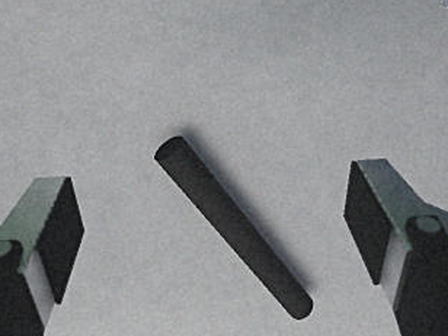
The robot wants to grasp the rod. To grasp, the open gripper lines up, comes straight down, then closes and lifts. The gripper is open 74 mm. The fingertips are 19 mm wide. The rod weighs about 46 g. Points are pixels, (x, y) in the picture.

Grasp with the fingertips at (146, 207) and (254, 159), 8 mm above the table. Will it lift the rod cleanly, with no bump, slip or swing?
Yes.
